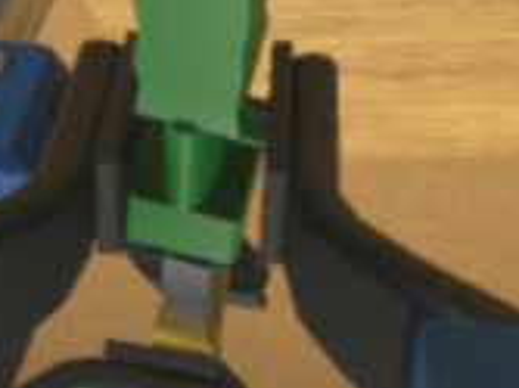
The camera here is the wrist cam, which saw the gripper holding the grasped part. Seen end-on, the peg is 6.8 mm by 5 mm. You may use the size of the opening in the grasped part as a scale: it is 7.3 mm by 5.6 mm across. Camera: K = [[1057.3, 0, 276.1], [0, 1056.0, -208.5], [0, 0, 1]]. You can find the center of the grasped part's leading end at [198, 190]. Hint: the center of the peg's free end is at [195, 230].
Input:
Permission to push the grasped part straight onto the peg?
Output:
Not yet. Tilt the grasped part's rear end 6 degrees toward the camera, pivoting on its leading end. Then guide it straight on.
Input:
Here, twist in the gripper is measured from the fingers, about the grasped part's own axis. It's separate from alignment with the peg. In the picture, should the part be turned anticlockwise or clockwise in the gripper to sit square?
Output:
anticlockwise
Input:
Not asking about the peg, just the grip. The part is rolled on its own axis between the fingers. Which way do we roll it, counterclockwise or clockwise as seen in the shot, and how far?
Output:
Counterclockwise, 10°
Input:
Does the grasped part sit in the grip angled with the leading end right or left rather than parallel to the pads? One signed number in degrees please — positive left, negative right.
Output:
2
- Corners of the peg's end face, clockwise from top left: [182, 193], [226, 205], [209, 269], [163, 256]
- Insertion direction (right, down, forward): [-0.07, 0.64, 0.76]
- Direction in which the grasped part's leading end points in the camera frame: [-0.08, 0.72, 0.69]
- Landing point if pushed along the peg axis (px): [195, 233]
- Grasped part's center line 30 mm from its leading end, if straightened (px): [205, 49]
